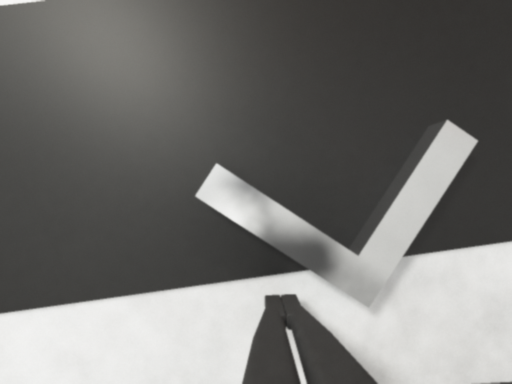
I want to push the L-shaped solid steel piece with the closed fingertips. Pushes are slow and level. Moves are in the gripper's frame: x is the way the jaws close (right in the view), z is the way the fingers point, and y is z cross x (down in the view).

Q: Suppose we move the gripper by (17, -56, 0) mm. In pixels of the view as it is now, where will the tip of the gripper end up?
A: (305, 213)

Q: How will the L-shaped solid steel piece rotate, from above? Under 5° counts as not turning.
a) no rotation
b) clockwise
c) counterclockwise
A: b
